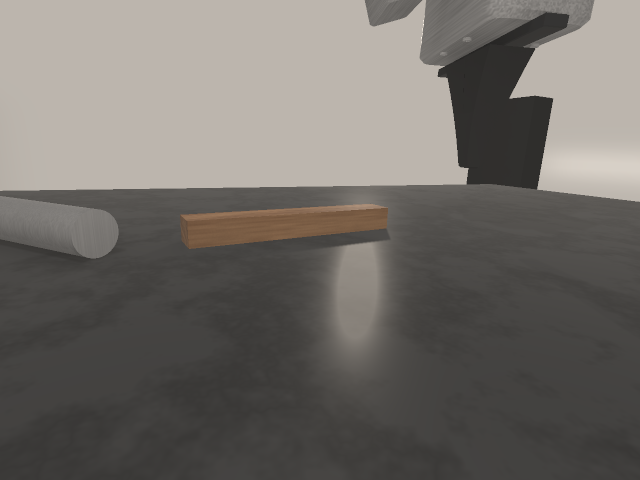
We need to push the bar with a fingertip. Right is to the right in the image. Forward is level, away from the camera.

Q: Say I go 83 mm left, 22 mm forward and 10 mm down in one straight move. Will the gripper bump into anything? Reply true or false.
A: false
